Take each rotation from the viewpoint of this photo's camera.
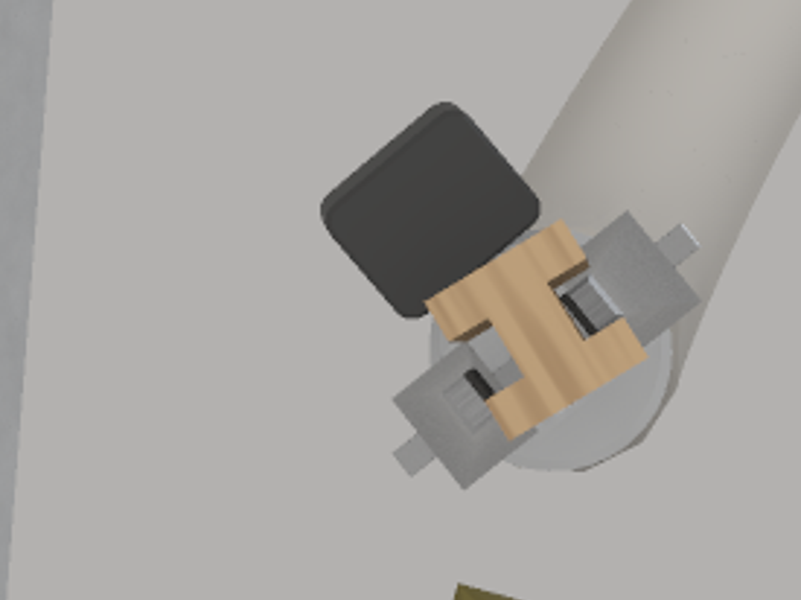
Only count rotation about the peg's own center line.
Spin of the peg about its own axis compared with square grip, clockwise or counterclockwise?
clockwise
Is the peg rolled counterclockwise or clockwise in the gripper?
clockwise
